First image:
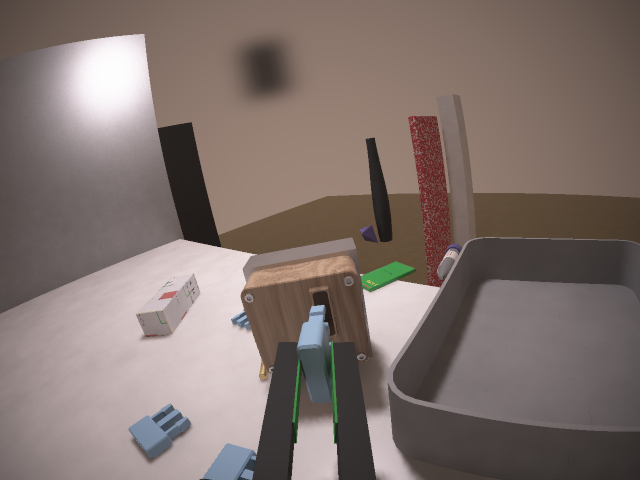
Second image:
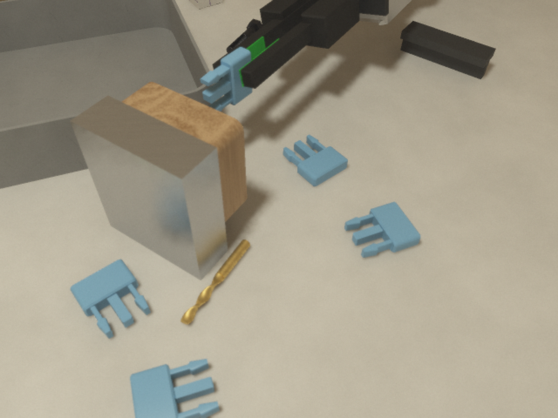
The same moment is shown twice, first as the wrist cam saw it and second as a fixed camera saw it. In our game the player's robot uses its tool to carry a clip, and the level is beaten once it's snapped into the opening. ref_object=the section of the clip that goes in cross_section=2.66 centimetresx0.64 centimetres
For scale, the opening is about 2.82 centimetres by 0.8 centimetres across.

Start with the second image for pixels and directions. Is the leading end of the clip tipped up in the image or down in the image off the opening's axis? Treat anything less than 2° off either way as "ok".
Up
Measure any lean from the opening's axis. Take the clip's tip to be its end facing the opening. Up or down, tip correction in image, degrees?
Down 3°
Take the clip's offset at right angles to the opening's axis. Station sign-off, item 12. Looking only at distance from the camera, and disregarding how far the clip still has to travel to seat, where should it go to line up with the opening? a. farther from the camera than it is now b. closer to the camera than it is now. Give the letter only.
a
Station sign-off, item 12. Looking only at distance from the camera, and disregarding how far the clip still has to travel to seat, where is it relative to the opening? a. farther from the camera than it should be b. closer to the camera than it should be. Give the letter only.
b
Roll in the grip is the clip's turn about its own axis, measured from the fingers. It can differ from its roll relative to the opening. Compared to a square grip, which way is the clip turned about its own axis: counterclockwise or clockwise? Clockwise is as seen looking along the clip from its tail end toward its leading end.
Counterclockwise
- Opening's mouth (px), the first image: (324, 314)
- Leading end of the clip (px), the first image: (322, 327)
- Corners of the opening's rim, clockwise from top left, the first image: (311, 293), (326, 290), (336, 334), (321, 337)
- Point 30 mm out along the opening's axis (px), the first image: (324, 347)
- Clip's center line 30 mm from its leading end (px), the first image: (317, 367)
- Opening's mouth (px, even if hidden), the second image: (186, 119)
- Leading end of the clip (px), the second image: (206, 98)
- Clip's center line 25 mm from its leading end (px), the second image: (234, 78)
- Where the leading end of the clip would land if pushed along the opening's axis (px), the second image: (185, 114)
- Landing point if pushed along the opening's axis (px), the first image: (322, 308)
